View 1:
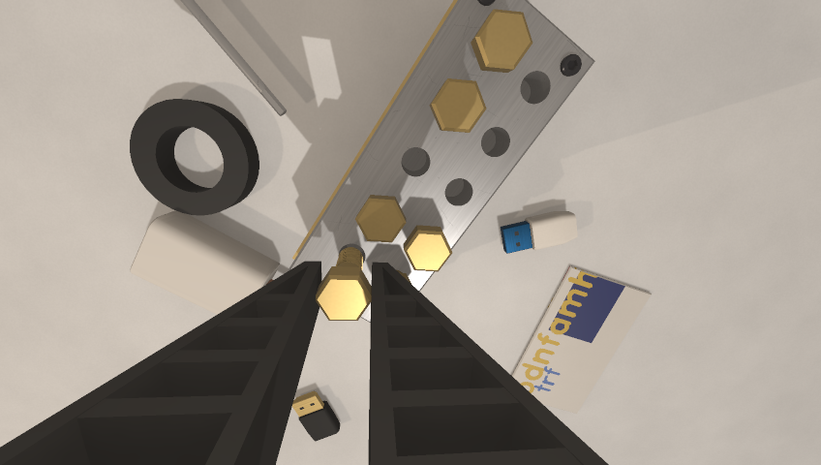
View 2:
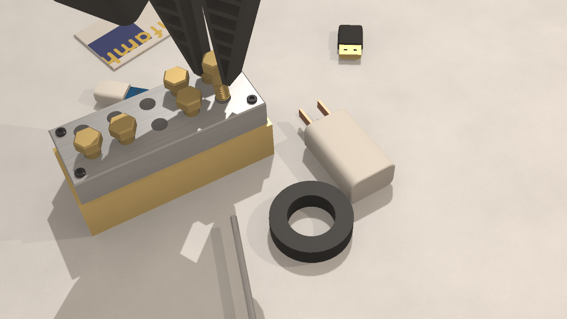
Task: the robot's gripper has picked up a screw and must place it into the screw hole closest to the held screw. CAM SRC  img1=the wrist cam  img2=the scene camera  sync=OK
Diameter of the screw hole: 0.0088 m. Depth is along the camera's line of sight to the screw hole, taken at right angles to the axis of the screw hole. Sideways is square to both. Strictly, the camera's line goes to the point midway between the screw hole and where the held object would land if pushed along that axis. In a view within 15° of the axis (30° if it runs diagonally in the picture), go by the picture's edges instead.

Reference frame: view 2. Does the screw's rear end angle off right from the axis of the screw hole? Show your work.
Tip at [222, 95]
20 mm back along its center line: [216, 68]
If it were straight, that would be at [218, 69]
The difference has a component of 2.2 px left
At about 1.96 px/mm, that's 2.2 / 1.96 = 1.1 mm
Its rear end leans asin(1.1 / 20) = 3° that way, so its tip points right
Final answer: No
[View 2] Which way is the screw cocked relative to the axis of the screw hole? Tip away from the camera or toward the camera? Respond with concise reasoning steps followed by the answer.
If it were straight, the screw would be seen about 43° from end-on
It's seen about 45° from end-on
Its rear end leans 45 - 43 = 2° away from the camera, so its tip points toward the camera
Final answer: Toward
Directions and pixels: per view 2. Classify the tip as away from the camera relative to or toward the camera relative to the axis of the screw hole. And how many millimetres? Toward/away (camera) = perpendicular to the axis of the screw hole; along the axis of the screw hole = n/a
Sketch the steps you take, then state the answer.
View 2: tip at [222, 95], screw hole at [222, 97]
View 1: tip at [350, 258], screw hole at [352, 256]
Let g be the gap along the axis, d the offset away from view 2's camera, and s the offset to the right in view 2
s ≈ 0.1 mm
In view 2 it looks 1.0 mm out along the axis: 0.68 g + 0.74 d = 1.0
In view 1 it looks -0.1 mm across the axis (right is positive): 0.84 d - 0.54 s = -0.1
Solving: g = 1.5 mm, d = -0.1 mm
Final answer: Toward, 0.1 mm
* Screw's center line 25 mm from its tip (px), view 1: [344, 295]
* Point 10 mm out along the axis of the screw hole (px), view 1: [347, 268]
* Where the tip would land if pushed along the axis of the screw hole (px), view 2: [223, 97]
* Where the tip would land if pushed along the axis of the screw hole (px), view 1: [351, 256]
